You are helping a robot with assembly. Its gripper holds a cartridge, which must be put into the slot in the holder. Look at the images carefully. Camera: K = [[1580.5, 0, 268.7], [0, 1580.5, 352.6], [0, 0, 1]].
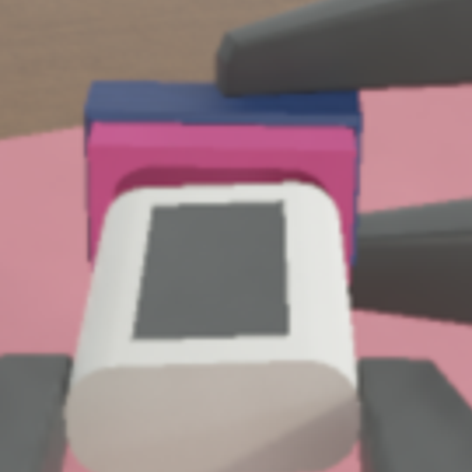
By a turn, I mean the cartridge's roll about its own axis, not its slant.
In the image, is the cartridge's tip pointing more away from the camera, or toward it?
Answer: away
